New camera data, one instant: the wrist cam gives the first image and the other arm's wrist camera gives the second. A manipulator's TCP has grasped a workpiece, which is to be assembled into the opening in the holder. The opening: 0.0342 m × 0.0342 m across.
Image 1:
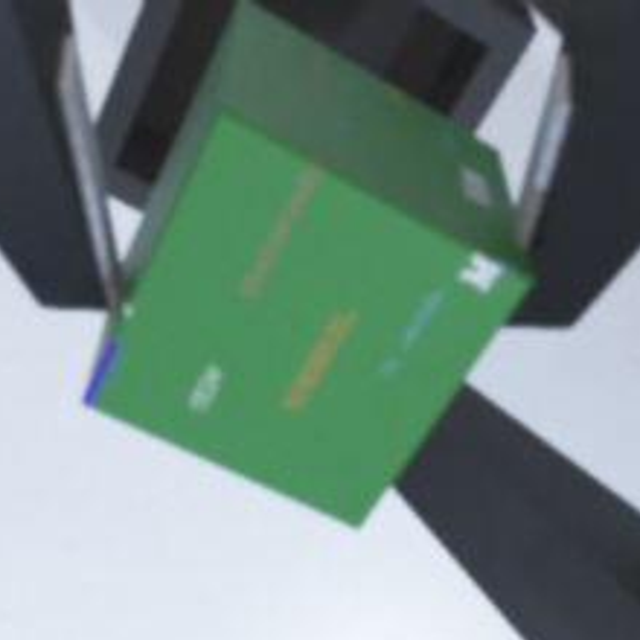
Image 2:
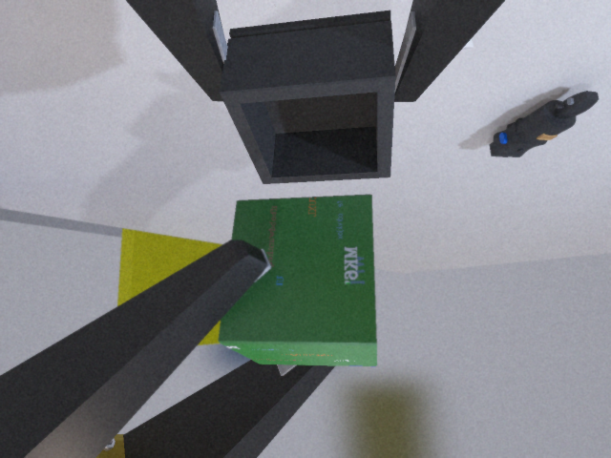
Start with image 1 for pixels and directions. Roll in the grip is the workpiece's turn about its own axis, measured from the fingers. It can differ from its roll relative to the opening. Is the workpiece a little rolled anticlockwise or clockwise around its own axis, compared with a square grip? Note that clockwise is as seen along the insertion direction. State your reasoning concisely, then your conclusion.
Across its leading end, its midline runs from x=176, y=137 to x=422, y=270
Square in the fingers, that would run from x=164, y=200 to x=442, y=211
So it's rolled about 26° clockwise
=> Clockwise

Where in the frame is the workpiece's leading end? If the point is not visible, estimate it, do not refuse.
x=303, y=206

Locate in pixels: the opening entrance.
x=295, y=108

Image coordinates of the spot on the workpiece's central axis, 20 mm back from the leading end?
x=300, y=289

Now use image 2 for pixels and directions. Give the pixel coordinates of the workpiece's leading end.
x=312, y=226

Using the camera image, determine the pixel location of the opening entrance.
x=316, y=141

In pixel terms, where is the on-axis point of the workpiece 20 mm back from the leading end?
x=309, y=305

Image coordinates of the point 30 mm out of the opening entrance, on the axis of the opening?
x=313, y=238

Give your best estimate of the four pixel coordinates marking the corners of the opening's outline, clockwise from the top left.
x=239, y=103, x=377, y=91, x=377, y=171, x=271, y=177

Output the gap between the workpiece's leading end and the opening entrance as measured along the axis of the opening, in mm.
27.6

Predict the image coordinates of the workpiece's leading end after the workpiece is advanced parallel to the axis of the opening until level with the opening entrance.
x=315, y=137

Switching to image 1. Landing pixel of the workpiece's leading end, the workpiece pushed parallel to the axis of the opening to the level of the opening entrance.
x=308, y=116
